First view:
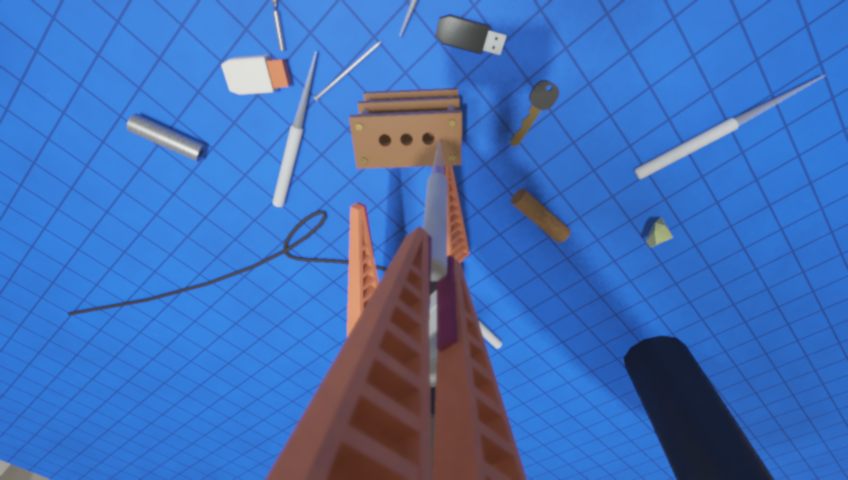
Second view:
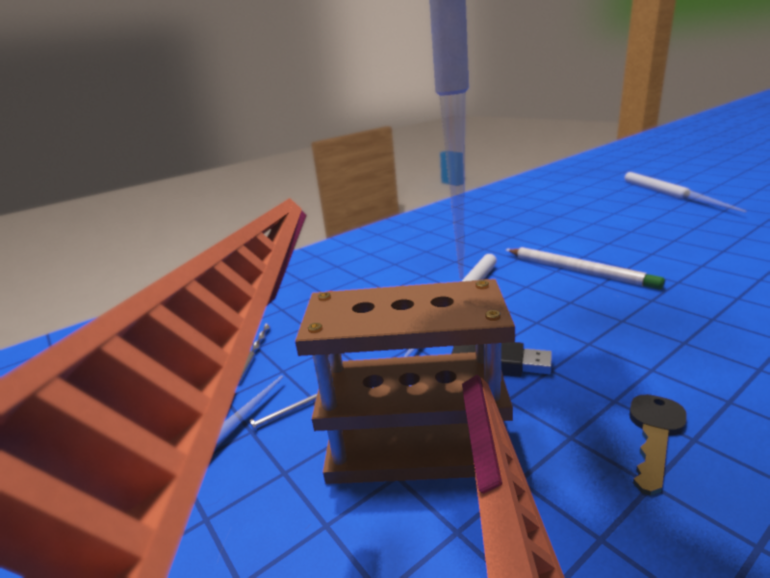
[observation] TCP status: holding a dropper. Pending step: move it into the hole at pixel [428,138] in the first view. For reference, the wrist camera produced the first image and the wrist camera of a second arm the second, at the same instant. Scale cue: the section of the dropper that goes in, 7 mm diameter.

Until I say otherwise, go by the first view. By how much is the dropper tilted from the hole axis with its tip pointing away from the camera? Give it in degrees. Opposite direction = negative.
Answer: +1
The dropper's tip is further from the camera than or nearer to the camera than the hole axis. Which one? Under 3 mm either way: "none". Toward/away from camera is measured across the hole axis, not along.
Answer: none
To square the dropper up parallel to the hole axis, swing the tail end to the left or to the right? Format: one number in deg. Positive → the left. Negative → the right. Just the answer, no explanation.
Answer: -1
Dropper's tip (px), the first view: (439, 142)
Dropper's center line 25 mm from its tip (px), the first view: (438, 157)
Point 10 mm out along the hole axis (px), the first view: (427, 144)
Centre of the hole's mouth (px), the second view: (442, 301)
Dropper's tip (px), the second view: (461, 278)
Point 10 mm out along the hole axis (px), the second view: (440, 273)
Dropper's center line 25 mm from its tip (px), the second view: (457, 200)
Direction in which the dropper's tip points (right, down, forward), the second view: [0.12, 0.90, 0.43]
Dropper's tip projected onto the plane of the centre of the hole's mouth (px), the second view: (462, 299)
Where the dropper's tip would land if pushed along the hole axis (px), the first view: (439, 137)
